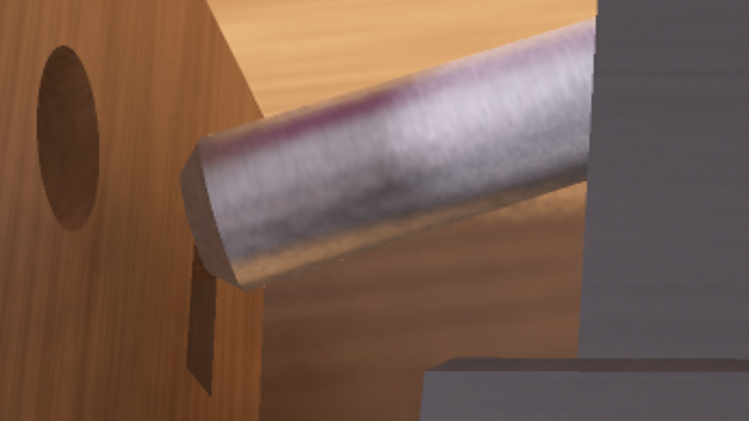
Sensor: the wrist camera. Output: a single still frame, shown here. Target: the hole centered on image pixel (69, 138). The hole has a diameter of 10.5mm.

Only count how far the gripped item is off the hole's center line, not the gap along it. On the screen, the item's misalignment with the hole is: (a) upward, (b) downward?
(b) downward
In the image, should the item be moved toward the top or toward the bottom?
Top
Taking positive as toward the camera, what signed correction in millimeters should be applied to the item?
+11.9 mm
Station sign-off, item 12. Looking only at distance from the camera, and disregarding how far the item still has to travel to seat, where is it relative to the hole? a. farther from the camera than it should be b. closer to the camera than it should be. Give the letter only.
a
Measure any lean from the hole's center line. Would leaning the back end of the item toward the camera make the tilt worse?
No
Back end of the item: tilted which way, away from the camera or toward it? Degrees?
Away from the camera, 7°
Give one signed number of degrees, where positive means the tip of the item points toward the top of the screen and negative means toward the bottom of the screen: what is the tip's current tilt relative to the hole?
-12
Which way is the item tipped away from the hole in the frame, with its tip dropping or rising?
dropping
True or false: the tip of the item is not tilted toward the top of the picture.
True
